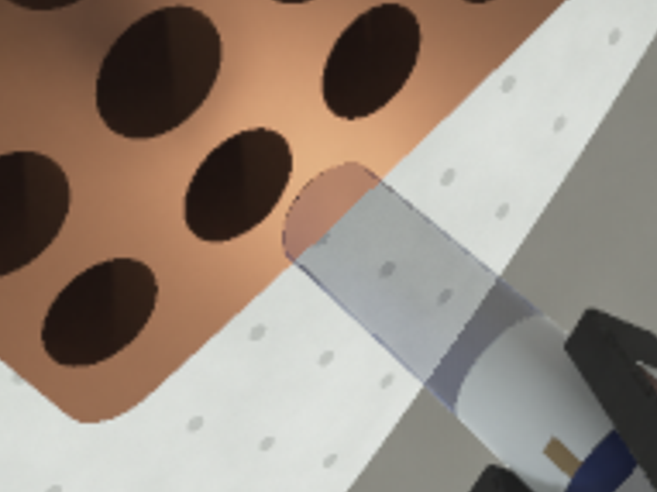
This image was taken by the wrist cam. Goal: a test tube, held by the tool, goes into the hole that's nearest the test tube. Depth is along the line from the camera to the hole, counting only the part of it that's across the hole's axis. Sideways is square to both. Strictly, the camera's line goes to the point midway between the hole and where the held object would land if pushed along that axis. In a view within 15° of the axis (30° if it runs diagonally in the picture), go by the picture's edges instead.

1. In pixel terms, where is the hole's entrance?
(239, 186)
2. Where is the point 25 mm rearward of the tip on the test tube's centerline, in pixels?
(436, 307)
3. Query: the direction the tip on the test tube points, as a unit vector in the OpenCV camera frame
[-0.48, -0.55, 0.68]
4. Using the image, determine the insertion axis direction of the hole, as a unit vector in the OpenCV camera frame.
[-0.48, -0.55, 0.68]
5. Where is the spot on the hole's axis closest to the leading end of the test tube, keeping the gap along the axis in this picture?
(307, 247)
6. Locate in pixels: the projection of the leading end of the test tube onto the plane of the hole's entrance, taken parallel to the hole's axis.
(255, 151)
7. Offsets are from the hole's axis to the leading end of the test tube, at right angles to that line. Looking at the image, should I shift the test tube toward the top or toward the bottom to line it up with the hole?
Shift it toward the bottom of the image.
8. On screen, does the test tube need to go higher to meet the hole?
No
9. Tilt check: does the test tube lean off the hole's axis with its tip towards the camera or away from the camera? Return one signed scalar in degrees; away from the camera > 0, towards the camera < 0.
0.0
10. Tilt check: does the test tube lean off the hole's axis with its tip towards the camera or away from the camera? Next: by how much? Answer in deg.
0.0°
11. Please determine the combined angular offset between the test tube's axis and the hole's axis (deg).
0.0°
